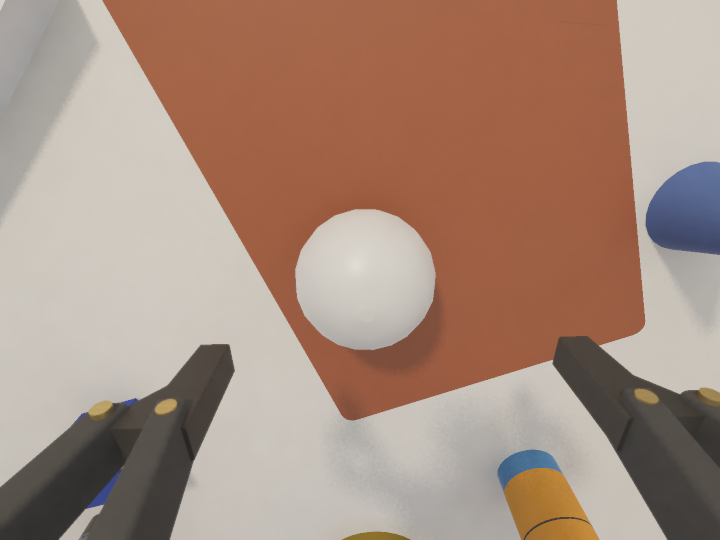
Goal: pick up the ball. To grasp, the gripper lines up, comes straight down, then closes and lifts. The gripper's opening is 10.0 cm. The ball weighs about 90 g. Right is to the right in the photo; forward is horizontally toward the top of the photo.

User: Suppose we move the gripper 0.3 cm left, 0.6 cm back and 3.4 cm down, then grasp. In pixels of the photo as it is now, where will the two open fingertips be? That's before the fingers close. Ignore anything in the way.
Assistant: [253, 316] and [502, 310]

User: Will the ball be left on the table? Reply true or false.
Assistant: true
